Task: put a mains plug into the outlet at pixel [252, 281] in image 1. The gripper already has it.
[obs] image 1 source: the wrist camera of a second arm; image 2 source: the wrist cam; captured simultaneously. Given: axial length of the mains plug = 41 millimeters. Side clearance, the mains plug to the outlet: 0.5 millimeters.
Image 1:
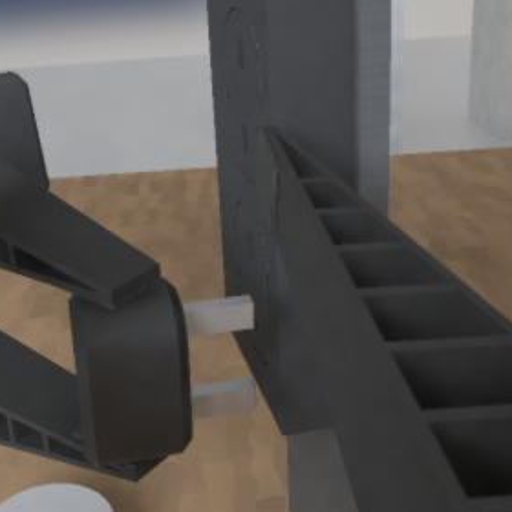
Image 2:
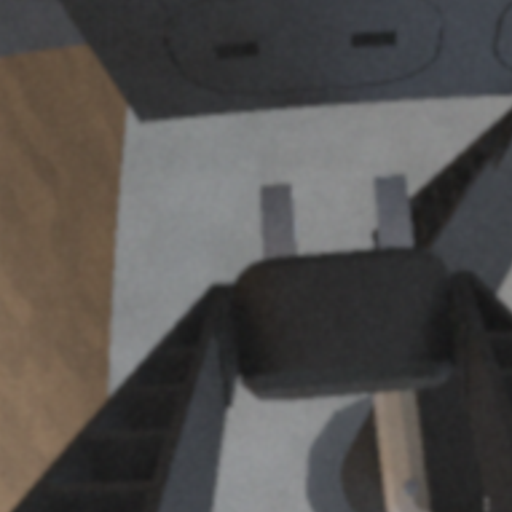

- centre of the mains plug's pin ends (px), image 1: (254, 353)
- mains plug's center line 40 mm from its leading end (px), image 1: (79, 378)
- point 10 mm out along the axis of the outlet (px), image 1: (217, 286)
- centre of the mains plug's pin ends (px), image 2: (333, 181)
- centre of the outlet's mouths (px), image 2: (304, 44)
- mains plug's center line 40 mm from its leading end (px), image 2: (348, 386)
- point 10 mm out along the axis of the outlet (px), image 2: (306, 100)
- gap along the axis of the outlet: 10.0 mm
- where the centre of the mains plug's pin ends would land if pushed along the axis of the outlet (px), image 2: (330, 134)
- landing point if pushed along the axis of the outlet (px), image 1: (295, 346)
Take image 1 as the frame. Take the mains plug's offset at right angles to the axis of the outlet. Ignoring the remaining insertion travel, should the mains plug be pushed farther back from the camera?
Yes.
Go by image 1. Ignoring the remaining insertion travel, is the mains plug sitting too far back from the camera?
No.
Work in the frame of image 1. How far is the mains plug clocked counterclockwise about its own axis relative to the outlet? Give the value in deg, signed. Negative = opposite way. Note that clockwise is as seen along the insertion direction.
-2
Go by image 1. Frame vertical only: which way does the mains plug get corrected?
Toward the top
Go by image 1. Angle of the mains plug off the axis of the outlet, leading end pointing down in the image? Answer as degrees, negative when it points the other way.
+1
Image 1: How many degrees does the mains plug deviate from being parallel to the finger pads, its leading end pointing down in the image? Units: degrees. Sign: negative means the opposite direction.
+2
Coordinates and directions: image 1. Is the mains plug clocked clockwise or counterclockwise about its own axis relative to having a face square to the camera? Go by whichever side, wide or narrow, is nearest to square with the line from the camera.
clockwise
